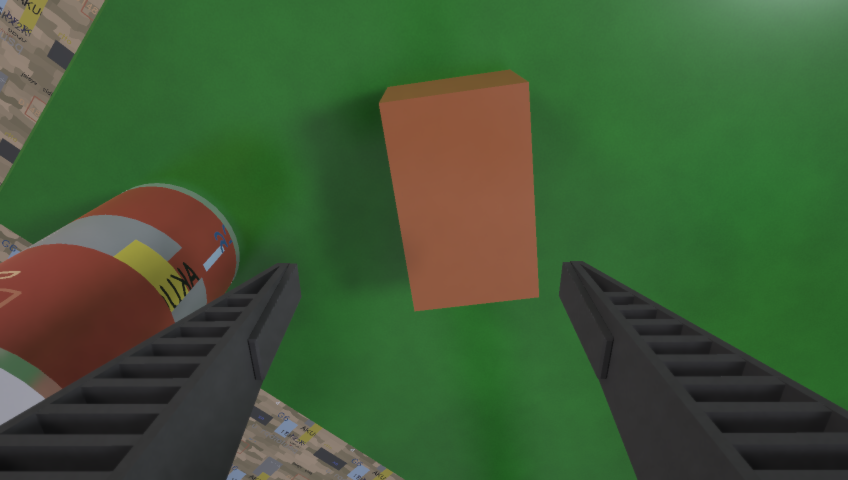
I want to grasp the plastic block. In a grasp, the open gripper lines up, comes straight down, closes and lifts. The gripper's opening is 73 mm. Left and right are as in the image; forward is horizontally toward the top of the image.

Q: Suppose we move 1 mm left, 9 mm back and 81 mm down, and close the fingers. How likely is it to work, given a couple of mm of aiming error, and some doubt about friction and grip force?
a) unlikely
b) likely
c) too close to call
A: a
